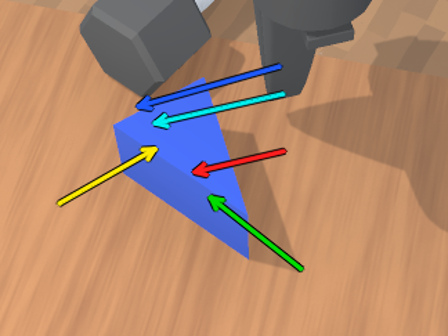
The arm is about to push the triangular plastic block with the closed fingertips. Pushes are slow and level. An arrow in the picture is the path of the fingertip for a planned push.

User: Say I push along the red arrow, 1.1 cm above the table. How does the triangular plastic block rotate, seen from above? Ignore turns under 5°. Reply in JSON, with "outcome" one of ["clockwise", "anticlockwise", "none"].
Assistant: {"outcome": "none"}
